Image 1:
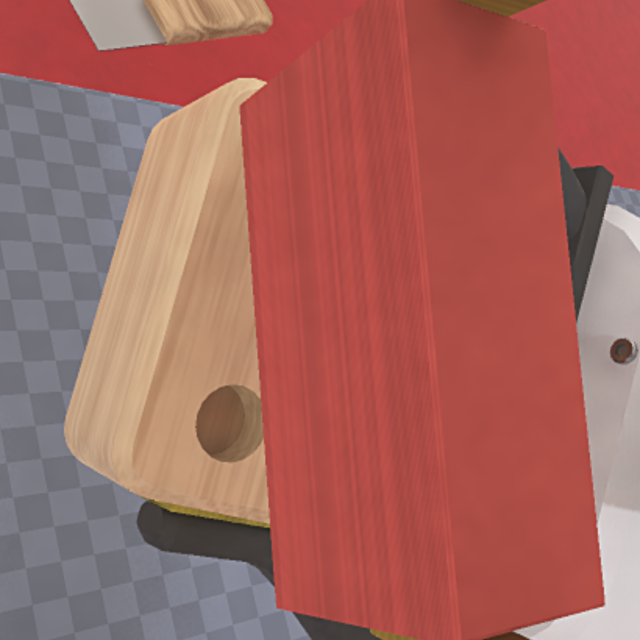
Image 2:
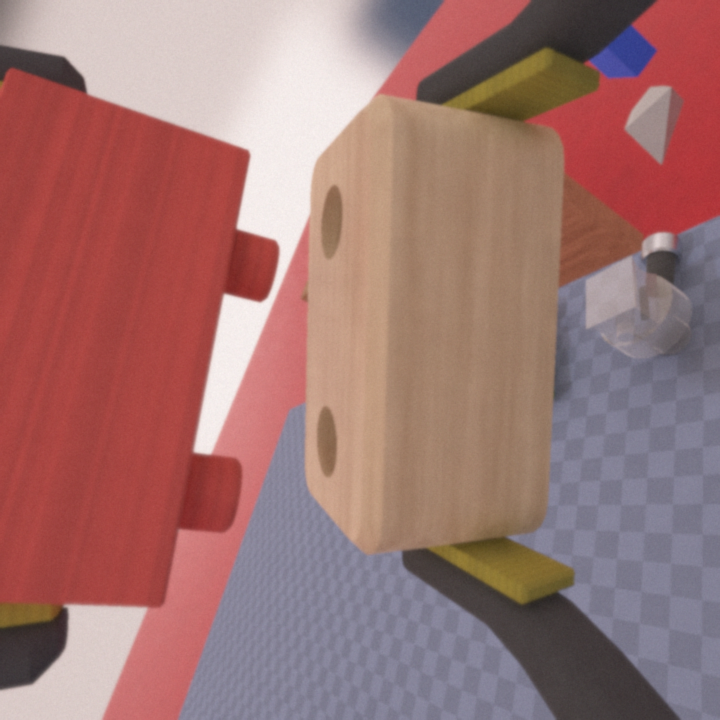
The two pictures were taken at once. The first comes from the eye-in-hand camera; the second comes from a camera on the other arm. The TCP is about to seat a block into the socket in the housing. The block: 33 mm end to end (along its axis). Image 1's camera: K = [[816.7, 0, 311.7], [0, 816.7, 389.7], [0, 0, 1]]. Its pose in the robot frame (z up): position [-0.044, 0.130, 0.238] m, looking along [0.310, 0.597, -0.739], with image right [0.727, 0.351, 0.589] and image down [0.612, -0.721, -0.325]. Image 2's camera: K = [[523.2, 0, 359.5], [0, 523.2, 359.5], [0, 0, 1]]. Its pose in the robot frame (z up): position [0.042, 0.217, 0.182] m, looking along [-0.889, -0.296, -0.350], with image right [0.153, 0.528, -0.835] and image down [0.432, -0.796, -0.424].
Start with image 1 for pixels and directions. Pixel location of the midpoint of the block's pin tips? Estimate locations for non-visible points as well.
(294, 360)
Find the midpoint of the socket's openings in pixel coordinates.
(264, 309)
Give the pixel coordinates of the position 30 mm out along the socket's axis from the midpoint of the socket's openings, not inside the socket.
(412, 310)
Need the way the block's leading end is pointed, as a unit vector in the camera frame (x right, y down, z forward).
[-0.56, 0.11, 0.82]
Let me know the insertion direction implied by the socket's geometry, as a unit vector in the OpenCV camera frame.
[-0.51, -0.08, 0.85]
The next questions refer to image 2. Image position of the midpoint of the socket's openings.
(328, 333)
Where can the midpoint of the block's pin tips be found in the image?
(254, 377)
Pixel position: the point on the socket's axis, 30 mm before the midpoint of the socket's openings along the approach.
(79, 327)
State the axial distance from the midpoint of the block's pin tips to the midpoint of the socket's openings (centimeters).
1.0 cm
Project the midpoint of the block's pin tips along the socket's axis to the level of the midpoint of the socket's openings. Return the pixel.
(328, 376)
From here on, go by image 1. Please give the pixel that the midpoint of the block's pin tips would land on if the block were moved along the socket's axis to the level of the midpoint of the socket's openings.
(255, 355)
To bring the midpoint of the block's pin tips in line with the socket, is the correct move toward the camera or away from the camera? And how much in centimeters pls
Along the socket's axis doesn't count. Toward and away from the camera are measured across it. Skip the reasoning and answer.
away, 0.1 cm
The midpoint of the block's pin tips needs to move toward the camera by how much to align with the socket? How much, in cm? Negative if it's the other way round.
-0.1
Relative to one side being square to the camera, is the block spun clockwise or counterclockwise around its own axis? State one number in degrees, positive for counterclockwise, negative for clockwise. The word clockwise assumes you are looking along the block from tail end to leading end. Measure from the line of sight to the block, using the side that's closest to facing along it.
-12.0
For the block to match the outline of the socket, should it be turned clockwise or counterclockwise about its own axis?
clockwise
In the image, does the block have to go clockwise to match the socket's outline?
Yes.
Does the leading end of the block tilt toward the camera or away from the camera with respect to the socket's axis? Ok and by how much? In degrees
toward, 2.9°
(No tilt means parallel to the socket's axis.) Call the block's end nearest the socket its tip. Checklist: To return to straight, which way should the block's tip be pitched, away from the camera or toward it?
The tip should be pitched 2.9° away from the camera.
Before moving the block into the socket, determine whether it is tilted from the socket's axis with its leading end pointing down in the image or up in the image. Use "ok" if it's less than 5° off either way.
down
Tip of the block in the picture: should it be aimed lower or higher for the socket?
higher
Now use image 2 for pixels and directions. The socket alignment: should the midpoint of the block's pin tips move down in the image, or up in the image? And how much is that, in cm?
up, 0.6 cm
